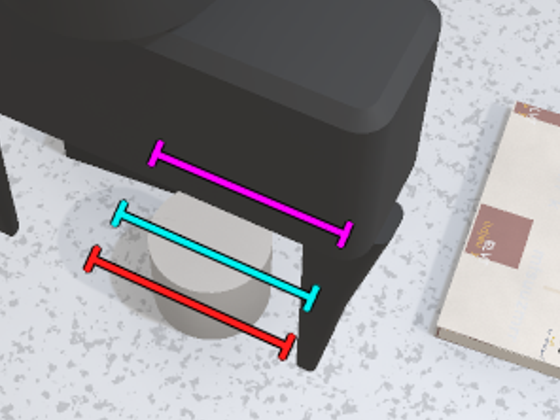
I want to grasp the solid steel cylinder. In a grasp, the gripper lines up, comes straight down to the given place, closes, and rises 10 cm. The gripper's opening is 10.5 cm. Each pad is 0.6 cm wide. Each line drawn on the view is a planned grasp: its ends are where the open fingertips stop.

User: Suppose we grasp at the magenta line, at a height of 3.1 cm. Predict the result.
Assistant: The fingers miss it, and close on air.
